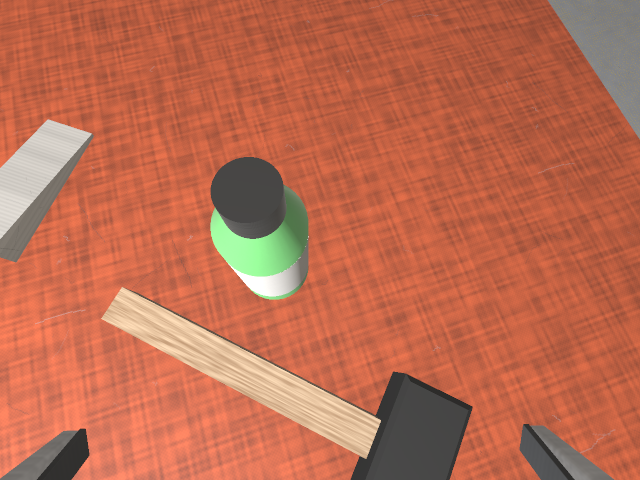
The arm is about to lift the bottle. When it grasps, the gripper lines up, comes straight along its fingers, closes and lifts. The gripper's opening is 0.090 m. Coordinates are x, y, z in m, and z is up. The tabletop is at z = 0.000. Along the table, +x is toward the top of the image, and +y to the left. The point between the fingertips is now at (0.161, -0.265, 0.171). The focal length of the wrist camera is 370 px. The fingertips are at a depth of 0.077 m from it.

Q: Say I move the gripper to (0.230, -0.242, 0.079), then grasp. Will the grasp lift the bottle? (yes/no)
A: yes

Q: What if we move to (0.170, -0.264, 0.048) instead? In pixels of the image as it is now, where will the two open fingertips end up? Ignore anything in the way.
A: (221, 372) and (390, 371)

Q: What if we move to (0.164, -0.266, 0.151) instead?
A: (137, 412) and (480, 408)

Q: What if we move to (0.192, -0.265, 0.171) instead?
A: (113, 294) and (499, 294)
